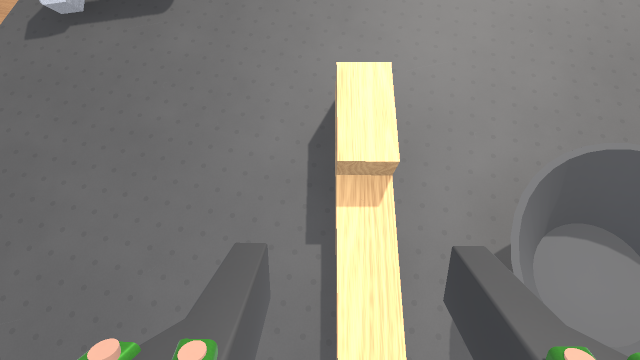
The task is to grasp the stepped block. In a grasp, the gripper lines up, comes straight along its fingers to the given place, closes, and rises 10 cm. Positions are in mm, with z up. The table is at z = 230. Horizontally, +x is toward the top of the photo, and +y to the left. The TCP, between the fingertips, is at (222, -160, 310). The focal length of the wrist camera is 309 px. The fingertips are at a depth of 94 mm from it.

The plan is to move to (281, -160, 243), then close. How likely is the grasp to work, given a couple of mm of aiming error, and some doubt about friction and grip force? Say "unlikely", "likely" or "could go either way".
could go either way

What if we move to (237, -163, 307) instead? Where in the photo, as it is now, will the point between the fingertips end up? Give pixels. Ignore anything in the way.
(361, 227)

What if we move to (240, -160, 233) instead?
(342, 249)

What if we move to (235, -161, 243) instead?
(345, 256)

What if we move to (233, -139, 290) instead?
(294, 247)

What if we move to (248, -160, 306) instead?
(353, 196)

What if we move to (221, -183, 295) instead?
(419, 278)

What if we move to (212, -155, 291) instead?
(337, 305)

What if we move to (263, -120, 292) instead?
(249, 170)
